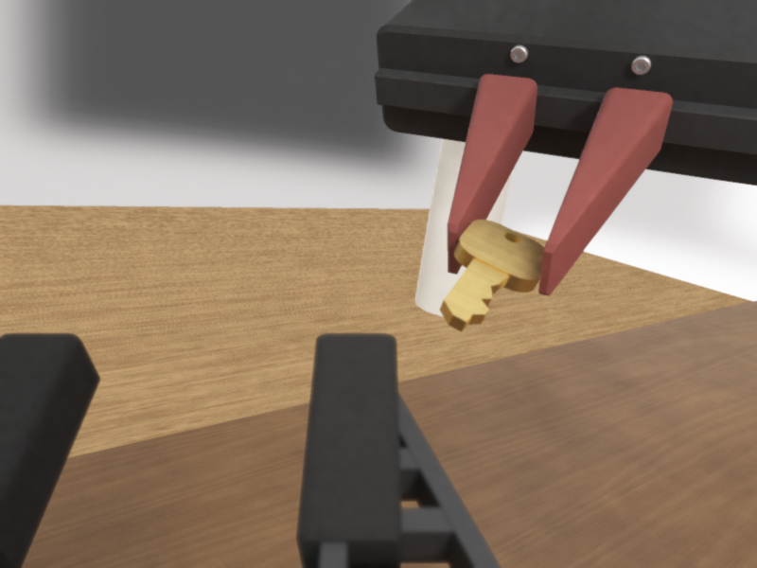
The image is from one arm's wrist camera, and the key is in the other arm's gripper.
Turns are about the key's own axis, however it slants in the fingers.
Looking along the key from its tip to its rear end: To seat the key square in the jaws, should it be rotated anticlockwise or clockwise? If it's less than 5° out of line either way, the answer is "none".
Anticlockwise
